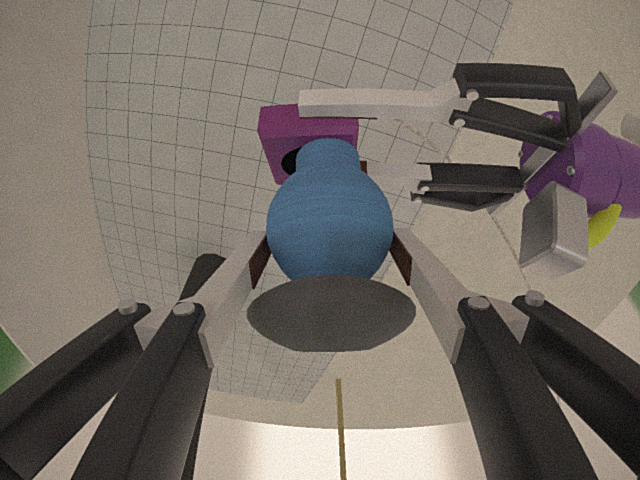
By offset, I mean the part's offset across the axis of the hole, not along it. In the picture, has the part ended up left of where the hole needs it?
No

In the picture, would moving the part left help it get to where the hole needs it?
Yes

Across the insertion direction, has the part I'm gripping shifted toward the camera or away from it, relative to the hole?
It has shifted toward the camera.

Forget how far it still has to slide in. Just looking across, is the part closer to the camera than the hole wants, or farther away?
closer

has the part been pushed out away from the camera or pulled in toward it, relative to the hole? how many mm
pulled in toward the camera, 6.6 mm
